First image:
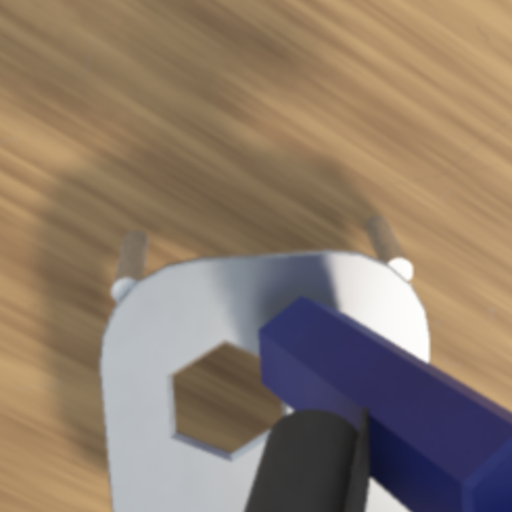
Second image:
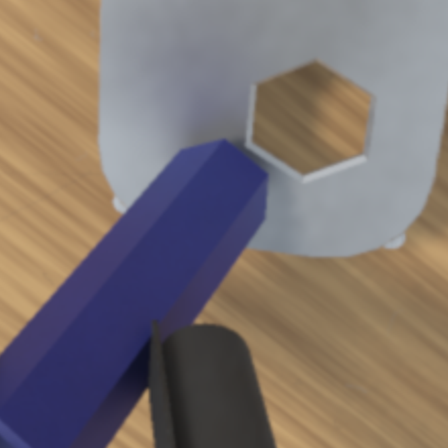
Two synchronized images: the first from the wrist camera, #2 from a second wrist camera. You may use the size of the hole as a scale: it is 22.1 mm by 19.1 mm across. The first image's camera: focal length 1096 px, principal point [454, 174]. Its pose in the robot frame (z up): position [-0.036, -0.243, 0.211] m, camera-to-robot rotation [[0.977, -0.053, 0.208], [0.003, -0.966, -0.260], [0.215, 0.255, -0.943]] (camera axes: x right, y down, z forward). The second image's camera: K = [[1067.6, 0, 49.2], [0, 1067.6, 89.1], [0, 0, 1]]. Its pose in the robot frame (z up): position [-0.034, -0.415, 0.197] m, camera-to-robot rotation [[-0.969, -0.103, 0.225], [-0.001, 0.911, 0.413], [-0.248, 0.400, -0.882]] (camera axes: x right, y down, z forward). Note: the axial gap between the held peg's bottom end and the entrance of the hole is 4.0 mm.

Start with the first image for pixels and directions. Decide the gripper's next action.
Swing the held peg's tail end 17.3 deg to the left and 5.0 deg further from the camera, pivoting on its tip. Move the held peg 14.1 mm to the left and 10.3 mm further from the camera. Then push it straight in.

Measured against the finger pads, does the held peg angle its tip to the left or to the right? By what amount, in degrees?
Left, 30.1 deg
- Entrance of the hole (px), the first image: [228, 401]
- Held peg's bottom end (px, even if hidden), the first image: [302, 346]
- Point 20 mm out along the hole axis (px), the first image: [230, 457]
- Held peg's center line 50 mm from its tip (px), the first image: [436, 442]
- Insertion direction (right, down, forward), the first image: [-0.21, -0.25, 0.94]
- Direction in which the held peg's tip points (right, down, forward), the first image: [-0.49, -0.13, 0.86]
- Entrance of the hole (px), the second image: [309, 122]
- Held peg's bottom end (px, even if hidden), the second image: [224, 181]
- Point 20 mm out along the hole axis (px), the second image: [305, 177]
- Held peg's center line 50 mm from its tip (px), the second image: [84, 360]
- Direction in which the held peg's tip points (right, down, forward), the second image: [0.52, -0.44, 0.73]
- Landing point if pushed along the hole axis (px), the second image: [227, 170]
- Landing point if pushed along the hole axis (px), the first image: [300, 337]
